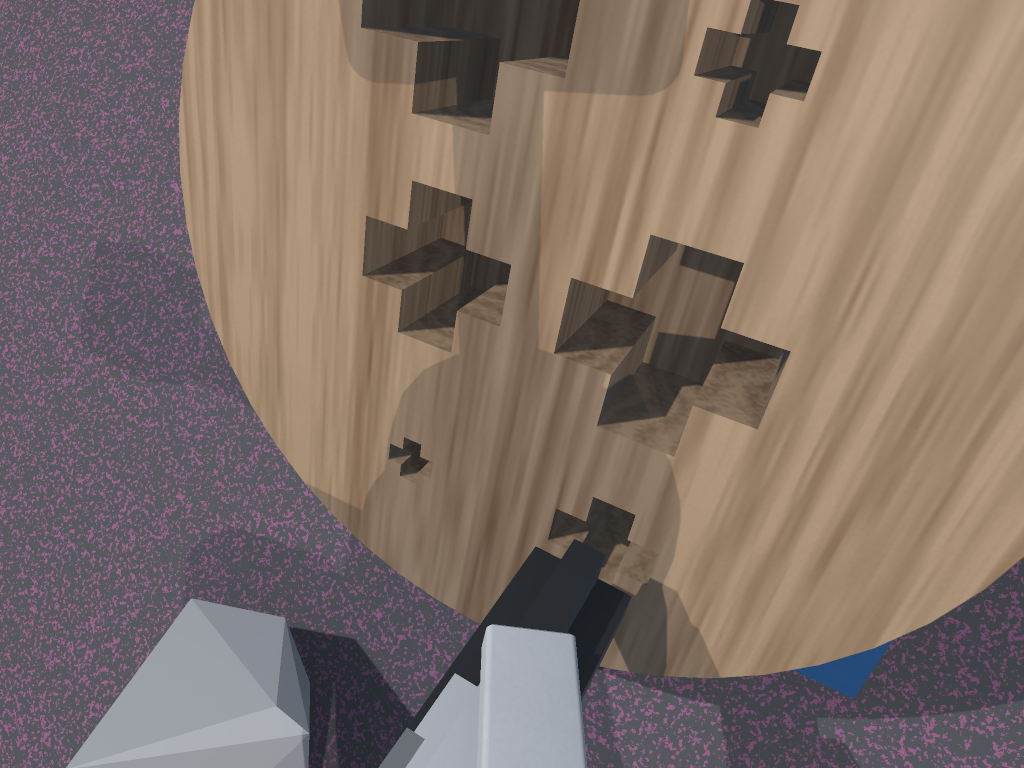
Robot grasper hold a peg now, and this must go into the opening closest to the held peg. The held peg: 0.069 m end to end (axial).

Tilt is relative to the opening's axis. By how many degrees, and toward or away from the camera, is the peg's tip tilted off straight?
6 degrees, toward the camera.
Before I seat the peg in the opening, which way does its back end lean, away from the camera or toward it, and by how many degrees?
Away from the camera, by 6 degrees.
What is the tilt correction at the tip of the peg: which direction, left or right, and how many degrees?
Left, 2°
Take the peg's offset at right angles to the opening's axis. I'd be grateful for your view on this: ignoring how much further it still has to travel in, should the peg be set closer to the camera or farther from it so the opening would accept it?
farther
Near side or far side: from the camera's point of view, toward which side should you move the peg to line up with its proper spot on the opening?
Far side
